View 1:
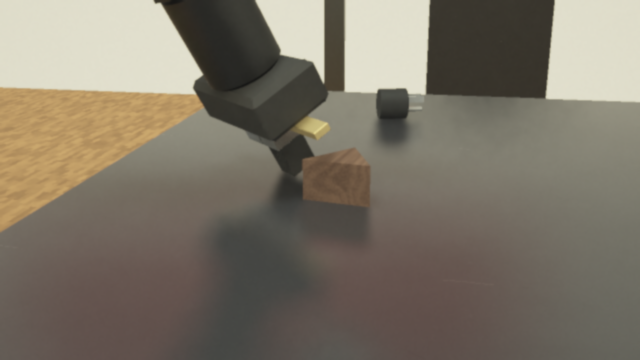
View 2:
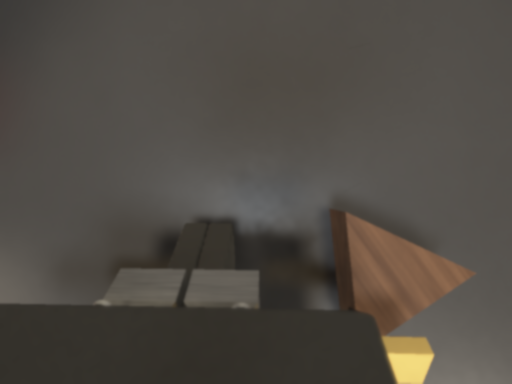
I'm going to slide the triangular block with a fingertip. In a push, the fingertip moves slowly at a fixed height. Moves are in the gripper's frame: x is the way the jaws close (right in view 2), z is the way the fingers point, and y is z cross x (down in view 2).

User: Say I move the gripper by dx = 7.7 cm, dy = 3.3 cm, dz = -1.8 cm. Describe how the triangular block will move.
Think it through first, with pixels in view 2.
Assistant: The push goes from [210, 245] to [399, 341].
In view 2, it goes mostly right.
The center of mass is at [379, 269]. Projected to the push's height, it's at [371, 264].
The push's line passes below the center of mass.
Pushing right, below the center of mass, turns it counterclockwise.
Answer: It slides, and turns counterclockwise by about 50° (seen from above).

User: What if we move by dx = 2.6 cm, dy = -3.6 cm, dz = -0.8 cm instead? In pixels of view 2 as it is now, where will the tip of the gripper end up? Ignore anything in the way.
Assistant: [276, 174]

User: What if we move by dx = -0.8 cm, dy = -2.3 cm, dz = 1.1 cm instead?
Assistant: [191, 183]

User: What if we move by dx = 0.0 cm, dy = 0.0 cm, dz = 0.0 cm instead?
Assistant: [211, 245]

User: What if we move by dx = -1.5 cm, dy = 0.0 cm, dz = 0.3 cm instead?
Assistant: [176, 238]
